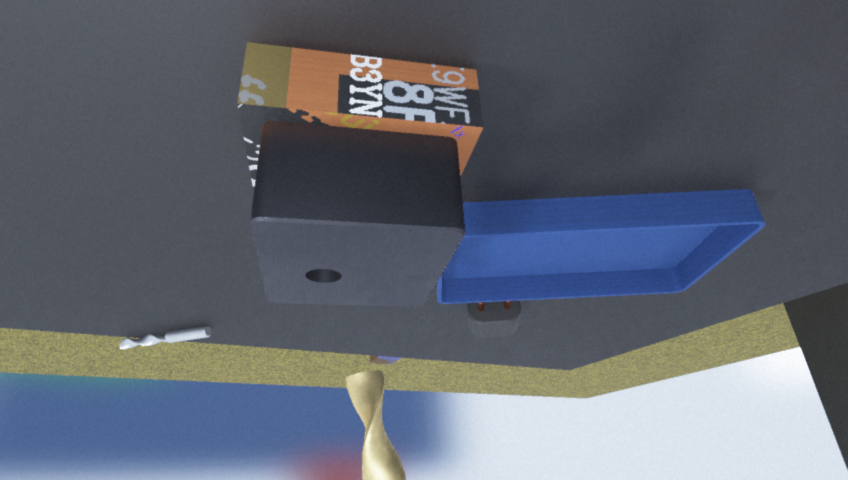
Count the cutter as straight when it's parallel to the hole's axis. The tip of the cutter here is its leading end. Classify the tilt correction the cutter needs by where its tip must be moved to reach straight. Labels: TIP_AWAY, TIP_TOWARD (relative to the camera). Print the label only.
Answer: TIP_TOWARD
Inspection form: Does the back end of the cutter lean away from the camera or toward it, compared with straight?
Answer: The back end leans 11° toward the camera.
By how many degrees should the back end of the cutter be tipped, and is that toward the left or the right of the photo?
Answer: 11°, toward the left.
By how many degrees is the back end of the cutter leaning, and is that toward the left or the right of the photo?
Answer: 11°, toward the right.
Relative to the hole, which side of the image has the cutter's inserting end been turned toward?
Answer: Left
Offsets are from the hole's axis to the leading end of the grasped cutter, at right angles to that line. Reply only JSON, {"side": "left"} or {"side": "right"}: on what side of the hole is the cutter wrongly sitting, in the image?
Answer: {"side": "right"}
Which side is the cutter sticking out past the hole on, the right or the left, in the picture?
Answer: right
